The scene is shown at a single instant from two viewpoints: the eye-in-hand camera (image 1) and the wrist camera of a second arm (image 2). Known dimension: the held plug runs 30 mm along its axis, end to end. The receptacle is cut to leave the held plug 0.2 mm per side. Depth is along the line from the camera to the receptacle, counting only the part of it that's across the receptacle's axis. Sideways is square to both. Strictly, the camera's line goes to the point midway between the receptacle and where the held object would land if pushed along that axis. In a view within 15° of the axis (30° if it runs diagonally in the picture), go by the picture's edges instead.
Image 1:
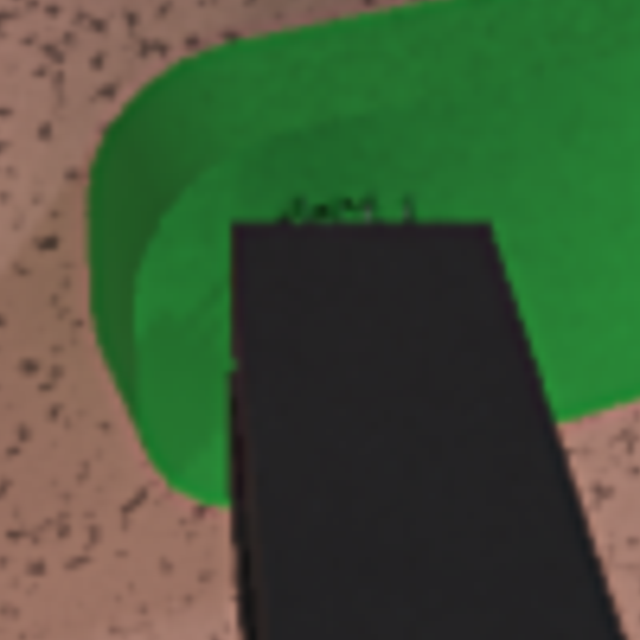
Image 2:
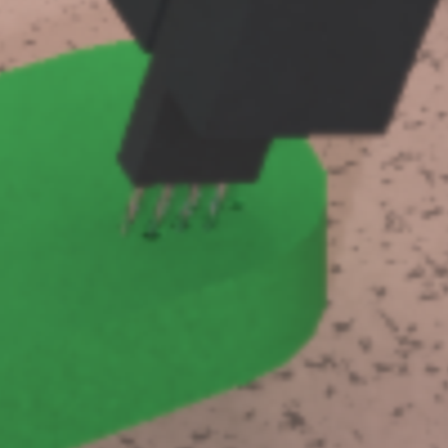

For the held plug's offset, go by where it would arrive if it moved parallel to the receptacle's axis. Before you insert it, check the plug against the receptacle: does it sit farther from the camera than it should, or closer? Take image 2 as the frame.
Closer
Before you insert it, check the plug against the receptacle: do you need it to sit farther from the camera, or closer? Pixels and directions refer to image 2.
Farther
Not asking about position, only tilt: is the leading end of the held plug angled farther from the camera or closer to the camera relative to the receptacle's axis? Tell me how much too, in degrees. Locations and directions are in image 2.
closer, 4°
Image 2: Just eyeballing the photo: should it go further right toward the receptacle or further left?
It should go further right.
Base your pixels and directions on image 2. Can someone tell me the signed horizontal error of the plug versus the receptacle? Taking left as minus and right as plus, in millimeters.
-2.3 mm
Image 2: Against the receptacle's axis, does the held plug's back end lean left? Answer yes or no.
no
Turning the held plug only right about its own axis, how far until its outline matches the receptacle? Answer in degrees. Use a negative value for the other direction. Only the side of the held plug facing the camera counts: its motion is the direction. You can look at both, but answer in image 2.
2
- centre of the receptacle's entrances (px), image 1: (302, 219)
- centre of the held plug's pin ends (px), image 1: (353, 201)
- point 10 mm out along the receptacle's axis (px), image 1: (362, 309)
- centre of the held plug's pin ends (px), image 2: (166, 229)
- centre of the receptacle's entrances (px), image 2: (194, 218)
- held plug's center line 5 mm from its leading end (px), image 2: (183, 180)
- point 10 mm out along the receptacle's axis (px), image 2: (191, 121)
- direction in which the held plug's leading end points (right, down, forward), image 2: [-0.32, 0.83, 0.46]
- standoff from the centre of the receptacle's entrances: 1.4 mm
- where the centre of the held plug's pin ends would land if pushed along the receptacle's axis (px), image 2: (166, 243)
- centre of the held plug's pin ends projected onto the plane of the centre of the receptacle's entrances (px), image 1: (345, 189)
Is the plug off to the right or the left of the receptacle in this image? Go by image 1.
The right
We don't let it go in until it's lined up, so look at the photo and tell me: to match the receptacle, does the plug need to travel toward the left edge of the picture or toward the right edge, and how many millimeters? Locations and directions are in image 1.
Toward the left edge, 3.7 mm
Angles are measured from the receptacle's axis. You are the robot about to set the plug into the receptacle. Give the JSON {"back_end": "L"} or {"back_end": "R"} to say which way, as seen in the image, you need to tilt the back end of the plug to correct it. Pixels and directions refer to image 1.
{"back_end": "R"}
